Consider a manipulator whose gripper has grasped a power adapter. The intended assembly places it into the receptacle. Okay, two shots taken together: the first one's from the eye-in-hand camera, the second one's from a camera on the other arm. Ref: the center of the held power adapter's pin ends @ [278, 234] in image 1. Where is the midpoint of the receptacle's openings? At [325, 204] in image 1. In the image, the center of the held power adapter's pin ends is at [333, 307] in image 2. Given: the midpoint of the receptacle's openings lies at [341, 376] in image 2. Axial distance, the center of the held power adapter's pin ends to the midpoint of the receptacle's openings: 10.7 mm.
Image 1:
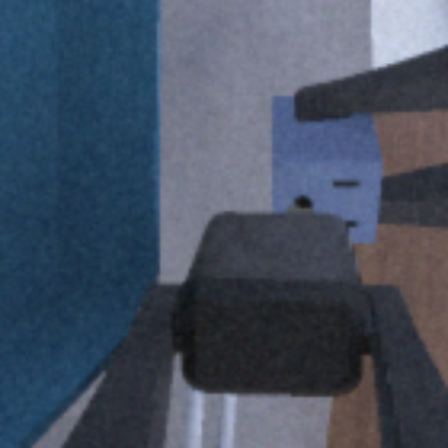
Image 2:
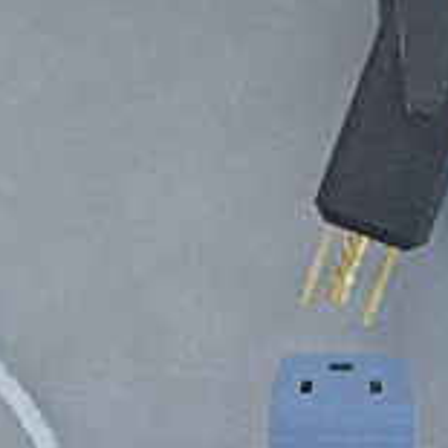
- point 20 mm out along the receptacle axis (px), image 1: [329, 253]
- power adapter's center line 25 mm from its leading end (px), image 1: [276, 268]
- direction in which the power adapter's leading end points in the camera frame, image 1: [0.01, -0.08, 1.00]
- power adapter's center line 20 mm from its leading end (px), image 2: [368, 216]
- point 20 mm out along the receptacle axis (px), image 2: [341, 274]
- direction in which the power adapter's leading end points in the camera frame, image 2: [-0.35, 0.92, 0.16]
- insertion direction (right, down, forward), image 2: [0.00, 0.98, 0.19]
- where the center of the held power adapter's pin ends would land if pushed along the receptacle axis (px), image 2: [333, 357]
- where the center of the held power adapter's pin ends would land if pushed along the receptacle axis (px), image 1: [278, 208]

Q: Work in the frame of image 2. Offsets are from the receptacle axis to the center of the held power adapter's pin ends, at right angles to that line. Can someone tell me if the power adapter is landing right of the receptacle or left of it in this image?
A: It's landing left of it.

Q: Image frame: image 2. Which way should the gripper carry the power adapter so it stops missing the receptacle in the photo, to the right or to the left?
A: It should carry it to the right.

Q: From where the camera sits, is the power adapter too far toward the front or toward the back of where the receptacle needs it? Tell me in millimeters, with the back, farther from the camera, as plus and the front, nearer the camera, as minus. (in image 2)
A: +12 mm

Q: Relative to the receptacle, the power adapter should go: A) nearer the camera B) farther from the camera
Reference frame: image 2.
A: A

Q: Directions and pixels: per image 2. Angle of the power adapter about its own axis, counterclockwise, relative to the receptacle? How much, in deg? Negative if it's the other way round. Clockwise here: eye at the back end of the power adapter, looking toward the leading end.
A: 0

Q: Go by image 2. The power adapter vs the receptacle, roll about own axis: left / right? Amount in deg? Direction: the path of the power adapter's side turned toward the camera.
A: 0°

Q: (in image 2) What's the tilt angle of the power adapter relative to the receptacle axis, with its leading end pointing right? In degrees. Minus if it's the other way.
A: -20

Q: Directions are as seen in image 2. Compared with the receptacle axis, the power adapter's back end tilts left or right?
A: right

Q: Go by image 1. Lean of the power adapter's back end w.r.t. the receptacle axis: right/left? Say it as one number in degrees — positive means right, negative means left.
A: 0

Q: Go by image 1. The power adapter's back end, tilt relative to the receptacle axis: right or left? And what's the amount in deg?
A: 0°
